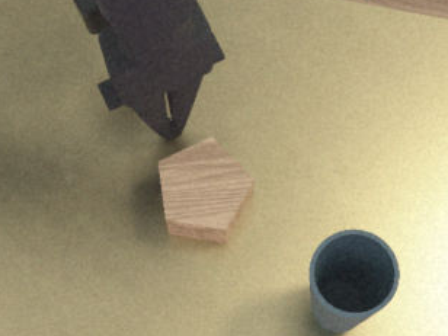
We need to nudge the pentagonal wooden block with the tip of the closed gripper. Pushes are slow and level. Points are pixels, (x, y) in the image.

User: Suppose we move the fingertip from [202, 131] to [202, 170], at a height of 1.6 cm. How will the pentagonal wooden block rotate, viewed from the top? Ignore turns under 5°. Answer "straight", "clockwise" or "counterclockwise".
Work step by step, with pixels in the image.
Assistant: In the image, it goes mostly down.
The center of mass is at [204, 193].
The push's line passes through the center of mass.
Pushing down, through the center of mass, slides it with almost no turn.
Answer: straight
